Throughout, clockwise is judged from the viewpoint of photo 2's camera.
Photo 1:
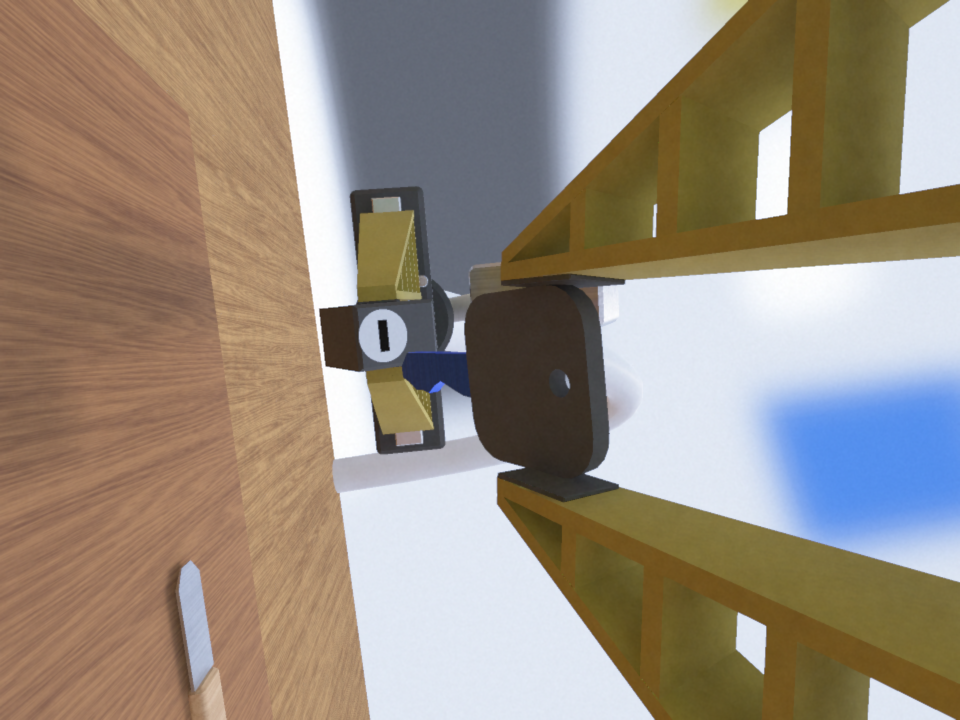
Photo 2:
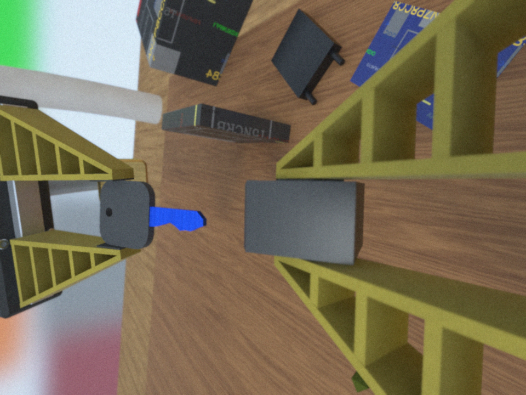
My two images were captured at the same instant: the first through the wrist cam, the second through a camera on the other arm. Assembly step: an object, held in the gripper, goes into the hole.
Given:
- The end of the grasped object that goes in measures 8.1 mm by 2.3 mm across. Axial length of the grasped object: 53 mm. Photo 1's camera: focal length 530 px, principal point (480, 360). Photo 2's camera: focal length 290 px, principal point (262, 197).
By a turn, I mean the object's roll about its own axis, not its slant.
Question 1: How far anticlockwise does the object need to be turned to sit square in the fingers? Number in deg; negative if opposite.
7

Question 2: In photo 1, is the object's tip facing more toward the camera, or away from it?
away

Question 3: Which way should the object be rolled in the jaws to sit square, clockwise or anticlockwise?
anticlockwise
